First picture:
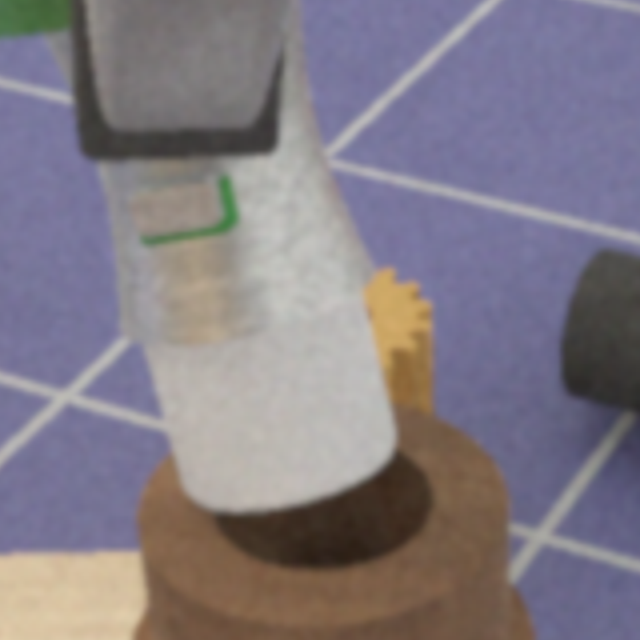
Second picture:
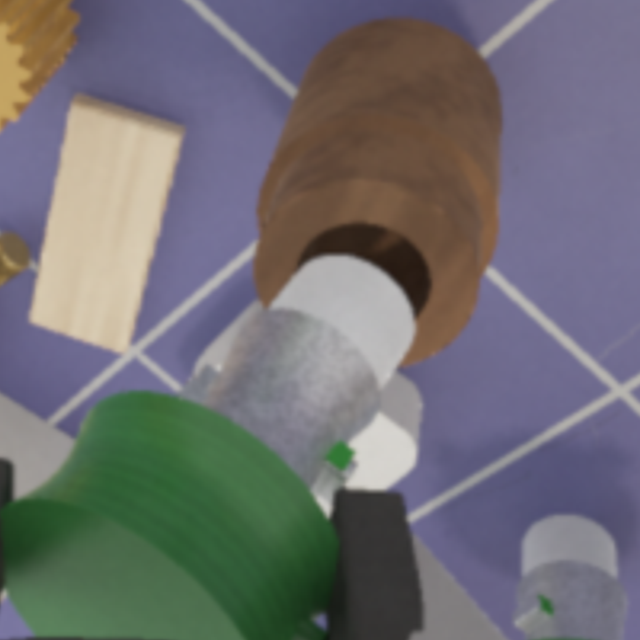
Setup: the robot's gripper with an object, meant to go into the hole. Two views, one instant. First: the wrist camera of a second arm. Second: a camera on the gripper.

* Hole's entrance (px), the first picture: (323, 500)
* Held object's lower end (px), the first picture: (292, 467)
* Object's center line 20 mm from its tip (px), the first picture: (223, 202)
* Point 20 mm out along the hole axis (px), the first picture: (307, 267)
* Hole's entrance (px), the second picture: (362, 280)
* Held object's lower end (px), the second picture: (354, 307)
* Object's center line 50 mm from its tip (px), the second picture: (125, 617)
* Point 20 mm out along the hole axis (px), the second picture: (342, 379)
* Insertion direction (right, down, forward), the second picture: [0.27, -0.49, 0.83]
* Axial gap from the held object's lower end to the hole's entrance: 3.0 mm
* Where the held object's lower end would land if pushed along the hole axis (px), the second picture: (357, 293)
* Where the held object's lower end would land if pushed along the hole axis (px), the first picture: (294, 500)
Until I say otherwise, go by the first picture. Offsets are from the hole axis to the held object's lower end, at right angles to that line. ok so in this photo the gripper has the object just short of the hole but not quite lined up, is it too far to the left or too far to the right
too far to the left
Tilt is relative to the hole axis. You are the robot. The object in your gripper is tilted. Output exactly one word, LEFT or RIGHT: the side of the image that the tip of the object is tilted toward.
RIGHT
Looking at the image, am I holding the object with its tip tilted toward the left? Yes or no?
No
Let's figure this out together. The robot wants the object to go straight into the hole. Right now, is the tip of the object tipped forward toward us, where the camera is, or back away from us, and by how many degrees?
Forward toward us, 16.9 degrees.
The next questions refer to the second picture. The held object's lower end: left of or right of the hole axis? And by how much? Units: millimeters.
Left, 0.3 mm
